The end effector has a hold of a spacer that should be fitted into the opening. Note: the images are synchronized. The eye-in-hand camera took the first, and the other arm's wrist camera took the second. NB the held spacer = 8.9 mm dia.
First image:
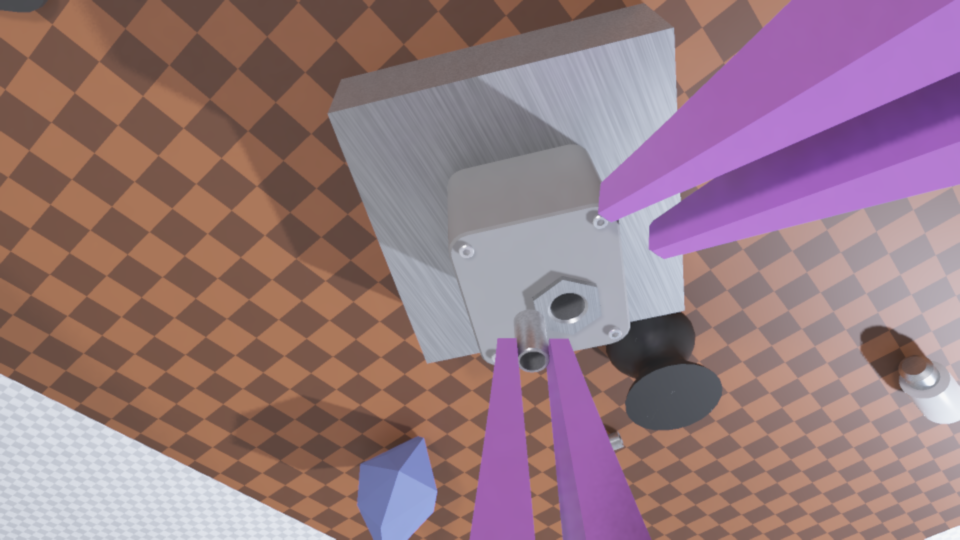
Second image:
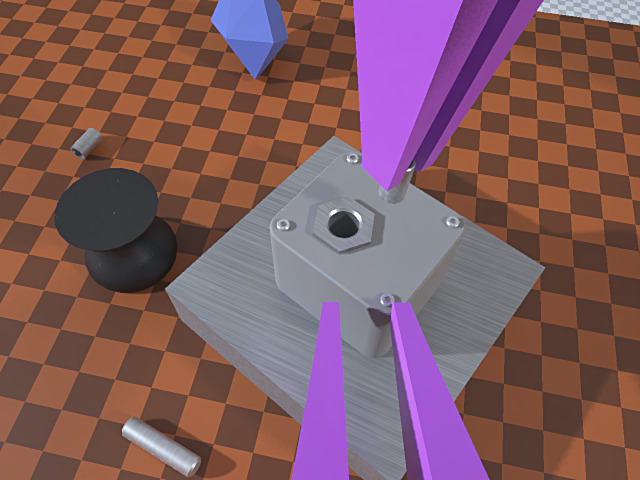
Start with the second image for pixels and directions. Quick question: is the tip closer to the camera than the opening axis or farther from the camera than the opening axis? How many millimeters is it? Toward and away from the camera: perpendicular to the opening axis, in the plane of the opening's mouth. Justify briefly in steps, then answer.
The second image: tip at [392, 192], opening at [344, 222]
The first image: tip at [529, 321], opening at [568, 308]
Let g be the gap along the axis, d the offset away from the second image's camera, and s the offset to the right in the second image
s ≈ 14.1 mm
In the second image it looks 11.3 mm out along the axis: 0.55 g + 0.83 d - 0.06 s = 11.3
In the first image it looks -11.6 mm across the axis (right is positive): -0.9 d - 0.43 s = -11.6
Solving: g = 12.8 mm, d = 6.2 mm
Final answer: 6.2 mm farther
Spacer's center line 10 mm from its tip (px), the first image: [531, 345]
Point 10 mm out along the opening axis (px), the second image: [345, 206]
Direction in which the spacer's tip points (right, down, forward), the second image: [-0.07, 0.55, 0.83]
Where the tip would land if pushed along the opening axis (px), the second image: [387, 215]
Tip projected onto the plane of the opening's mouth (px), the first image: [524, 293]
